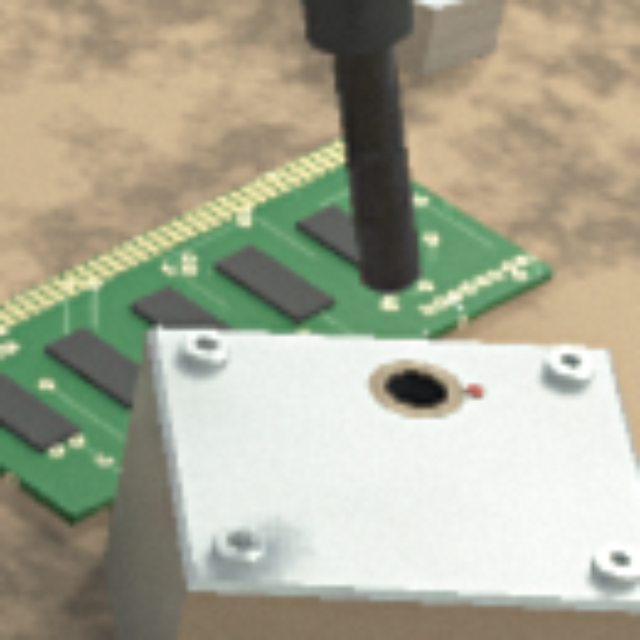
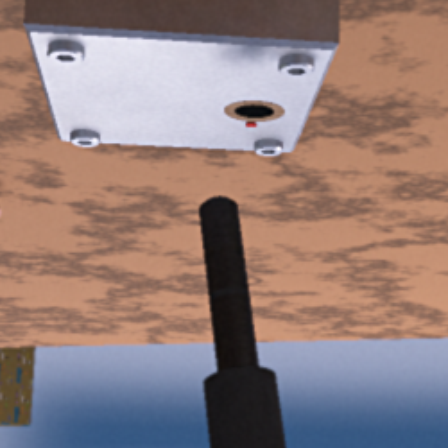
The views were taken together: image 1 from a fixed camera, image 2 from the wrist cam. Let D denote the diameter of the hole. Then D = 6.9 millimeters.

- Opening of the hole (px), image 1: [416, 389]
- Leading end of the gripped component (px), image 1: [392, 283]
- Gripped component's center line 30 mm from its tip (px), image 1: [360, 29]
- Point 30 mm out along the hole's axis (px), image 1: [469, 158]
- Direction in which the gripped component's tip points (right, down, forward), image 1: [0.24, 0.80, 0.55]
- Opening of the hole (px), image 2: [254, 111]
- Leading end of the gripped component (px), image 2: [217, 202]
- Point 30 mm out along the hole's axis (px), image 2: [250, 285]
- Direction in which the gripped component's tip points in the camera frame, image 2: [-0.12, -0.90, 0.43]
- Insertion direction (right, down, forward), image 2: [0.02, -0.98, 0.19]
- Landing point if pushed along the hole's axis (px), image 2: [220, 95]
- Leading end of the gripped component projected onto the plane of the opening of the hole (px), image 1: [361, 421]

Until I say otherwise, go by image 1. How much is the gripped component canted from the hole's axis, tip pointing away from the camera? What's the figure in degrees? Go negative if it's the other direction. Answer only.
-3

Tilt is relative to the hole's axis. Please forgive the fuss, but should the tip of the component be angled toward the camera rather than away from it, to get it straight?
No

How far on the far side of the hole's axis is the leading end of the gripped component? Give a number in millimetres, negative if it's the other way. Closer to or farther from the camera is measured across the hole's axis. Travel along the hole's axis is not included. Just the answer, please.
-7.6
